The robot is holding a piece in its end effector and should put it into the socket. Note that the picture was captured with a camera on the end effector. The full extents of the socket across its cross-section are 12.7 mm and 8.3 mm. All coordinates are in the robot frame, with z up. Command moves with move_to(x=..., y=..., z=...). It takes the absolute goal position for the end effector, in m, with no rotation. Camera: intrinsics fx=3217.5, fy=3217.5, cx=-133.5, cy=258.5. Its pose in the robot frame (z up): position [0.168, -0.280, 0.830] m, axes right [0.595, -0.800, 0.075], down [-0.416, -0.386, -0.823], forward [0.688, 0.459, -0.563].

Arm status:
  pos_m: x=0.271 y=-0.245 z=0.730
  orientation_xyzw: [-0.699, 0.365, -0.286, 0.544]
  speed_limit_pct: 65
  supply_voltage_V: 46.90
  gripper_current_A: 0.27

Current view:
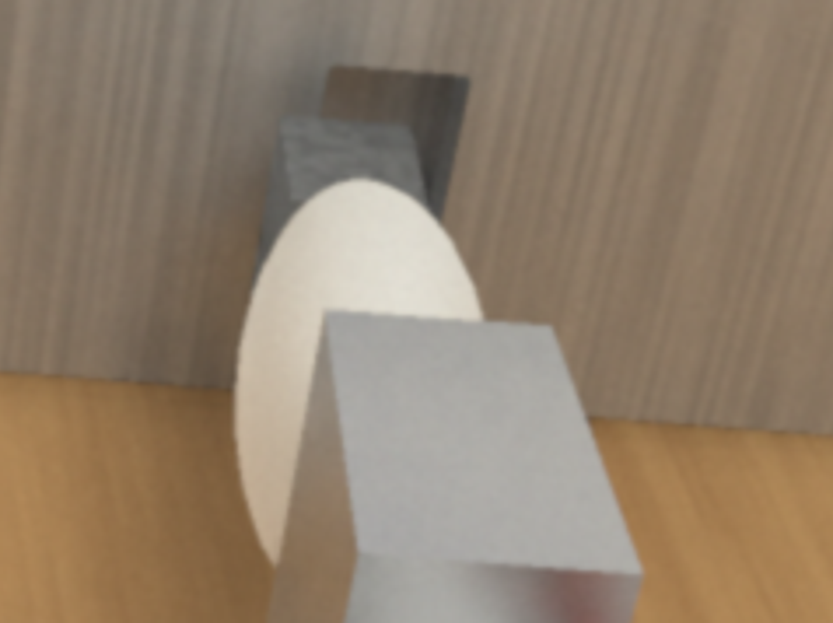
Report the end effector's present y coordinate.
-0.245

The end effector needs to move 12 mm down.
move_to(x=0.271, y=-0.245, z=0.718)
